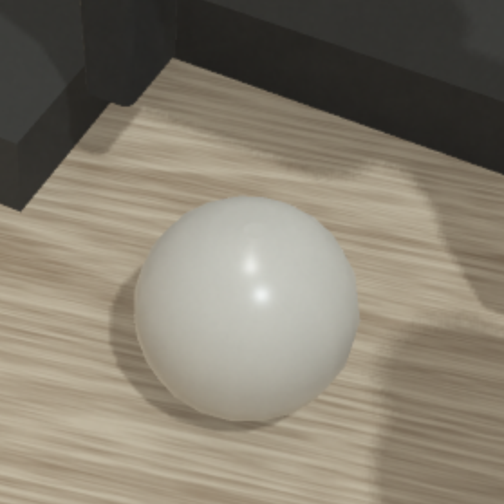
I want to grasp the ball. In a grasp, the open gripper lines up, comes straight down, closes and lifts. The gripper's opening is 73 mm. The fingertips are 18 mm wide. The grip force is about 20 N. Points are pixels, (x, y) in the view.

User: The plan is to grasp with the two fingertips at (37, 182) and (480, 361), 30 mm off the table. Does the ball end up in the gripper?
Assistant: No
